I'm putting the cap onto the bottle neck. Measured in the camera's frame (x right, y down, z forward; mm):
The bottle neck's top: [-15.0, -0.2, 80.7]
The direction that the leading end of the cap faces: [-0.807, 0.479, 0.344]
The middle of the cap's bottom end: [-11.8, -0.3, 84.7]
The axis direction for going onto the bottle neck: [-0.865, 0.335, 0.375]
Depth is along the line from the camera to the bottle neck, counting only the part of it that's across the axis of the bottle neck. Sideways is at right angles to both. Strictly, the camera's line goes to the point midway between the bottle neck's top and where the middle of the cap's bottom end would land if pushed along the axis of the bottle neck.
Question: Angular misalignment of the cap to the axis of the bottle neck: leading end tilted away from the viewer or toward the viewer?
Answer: toward
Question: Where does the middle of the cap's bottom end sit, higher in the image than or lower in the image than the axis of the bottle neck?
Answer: lower
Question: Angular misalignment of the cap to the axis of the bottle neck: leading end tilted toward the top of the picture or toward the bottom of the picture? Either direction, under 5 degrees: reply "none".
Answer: down
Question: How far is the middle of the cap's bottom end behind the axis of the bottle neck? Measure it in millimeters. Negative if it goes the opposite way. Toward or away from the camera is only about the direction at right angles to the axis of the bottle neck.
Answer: 4.9
